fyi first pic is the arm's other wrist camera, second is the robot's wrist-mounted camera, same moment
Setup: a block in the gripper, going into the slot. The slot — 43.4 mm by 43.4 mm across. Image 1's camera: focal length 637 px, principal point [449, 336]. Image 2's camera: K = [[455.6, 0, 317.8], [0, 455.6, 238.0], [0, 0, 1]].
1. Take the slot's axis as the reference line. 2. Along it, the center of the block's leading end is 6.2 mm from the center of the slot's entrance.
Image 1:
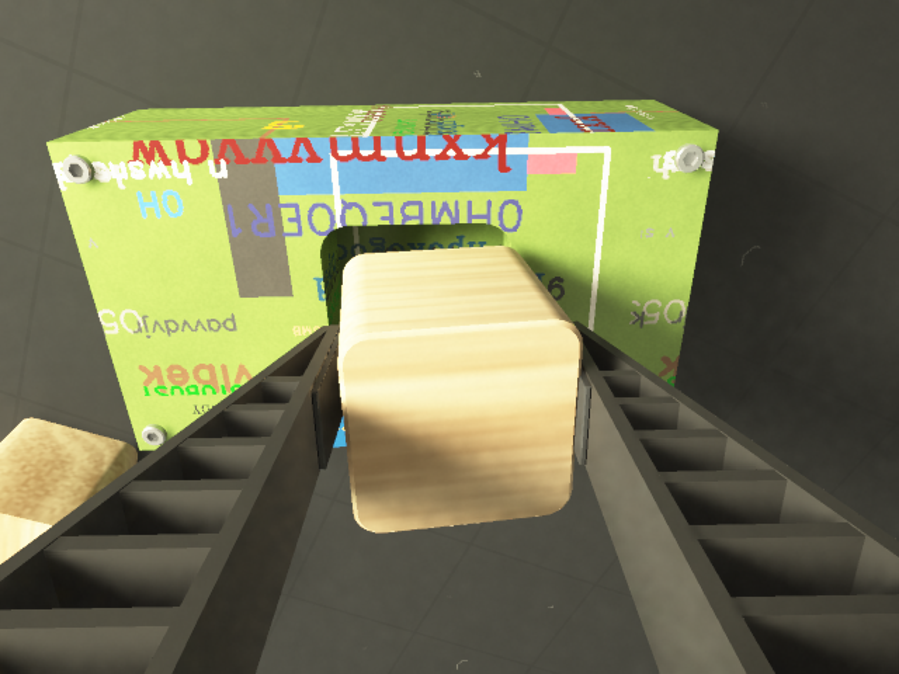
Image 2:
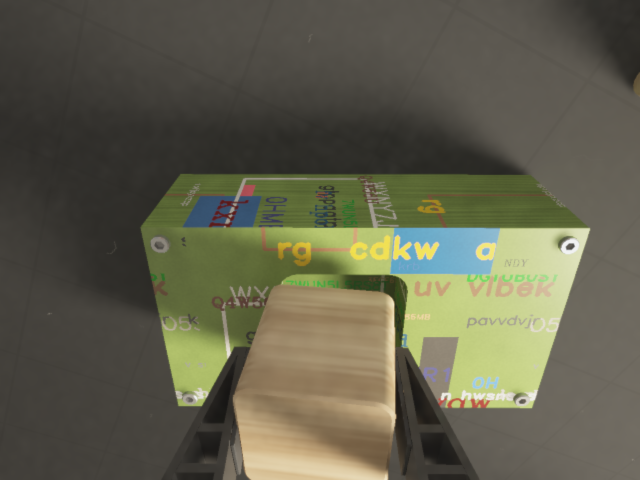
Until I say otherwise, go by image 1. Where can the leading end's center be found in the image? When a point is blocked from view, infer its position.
[436, 332]

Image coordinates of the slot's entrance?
[418, 312]

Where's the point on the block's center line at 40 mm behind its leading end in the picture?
[462, 426]

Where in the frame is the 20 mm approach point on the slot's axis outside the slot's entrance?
[415, 354]

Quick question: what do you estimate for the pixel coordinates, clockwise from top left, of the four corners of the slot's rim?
[316, 226], [513, 222], [508, 388], [336, 391]

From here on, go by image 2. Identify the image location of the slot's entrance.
[342, 326]

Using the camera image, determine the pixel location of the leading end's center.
[330, 333]

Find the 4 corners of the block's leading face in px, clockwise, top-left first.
[271, 283], [392, 293], [383, 378], [278, 367]

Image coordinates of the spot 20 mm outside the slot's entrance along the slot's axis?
[344, 367]

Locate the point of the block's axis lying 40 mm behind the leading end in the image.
[314, 439]

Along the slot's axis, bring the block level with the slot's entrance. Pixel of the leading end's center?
[330, 321]

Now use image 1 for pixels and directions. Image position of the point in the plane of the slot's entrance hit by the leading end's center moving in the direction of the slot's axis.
[436, 320]

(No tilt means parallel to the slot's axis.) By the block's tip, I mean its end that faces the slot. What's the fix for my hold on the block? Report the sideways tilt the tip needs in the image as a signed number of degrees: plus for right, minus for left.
7°

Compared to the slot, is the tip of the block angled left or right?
Left.

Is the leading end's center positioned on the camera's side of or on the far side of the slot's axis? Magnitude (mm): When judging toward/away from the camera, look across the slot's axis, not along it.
far side, 2 mm

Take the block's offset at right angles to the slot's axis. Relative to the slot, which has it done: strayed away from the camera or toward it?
away

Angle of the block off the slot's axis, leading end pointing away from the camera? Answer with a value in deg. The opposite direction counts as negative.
+4

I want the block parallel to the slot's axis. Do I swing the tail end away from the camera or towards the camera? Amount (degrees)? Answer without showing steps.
away, 4 degrees

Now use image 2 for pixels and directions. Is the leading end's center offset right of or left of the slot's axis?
left
